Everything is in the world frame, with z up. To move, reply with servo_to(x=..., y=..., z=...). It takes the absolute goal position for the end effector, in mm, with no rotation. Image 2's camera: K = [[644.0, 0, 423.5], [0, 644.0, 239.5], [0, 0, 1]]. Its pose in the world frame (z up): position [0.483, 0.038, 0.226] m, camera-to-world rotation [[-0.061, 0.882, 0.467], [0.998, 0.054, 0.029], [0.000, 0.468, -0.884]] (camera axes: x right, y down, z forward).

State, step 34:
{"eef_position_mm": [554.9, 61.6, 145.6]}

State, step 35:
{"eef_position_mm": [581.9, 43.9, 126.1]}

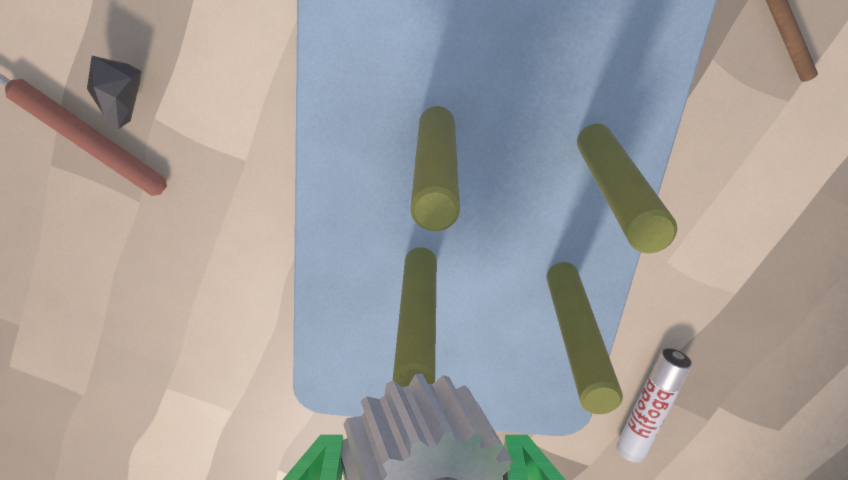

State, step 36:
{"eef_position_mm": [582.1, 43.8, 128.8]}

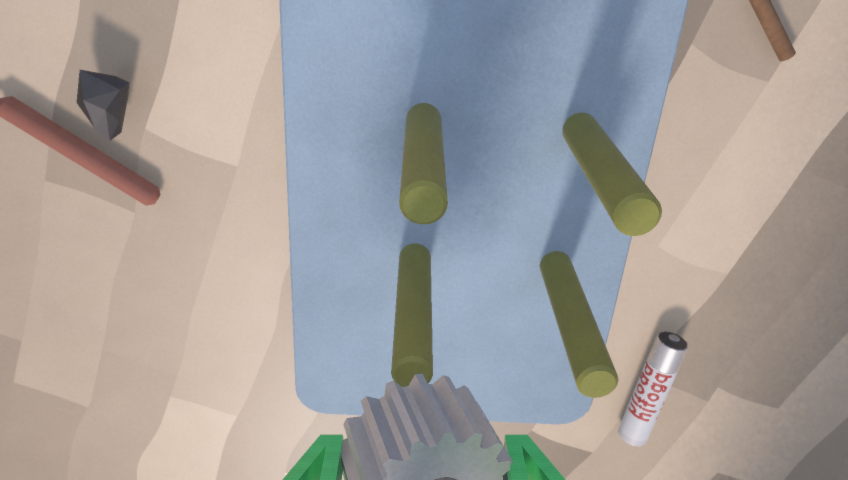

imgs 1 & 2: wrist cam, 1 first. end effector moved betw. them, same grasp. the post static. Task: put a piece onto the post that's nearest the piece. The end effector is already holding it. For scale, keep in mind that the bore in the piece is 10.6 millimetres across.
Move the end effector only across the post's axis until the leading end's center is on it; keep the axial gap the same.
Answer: servo_to(x=580.5, y=43.6, z=128.8)

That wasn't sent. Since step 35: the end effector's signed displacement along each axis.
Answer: [0.2, -0.1, 2.7]
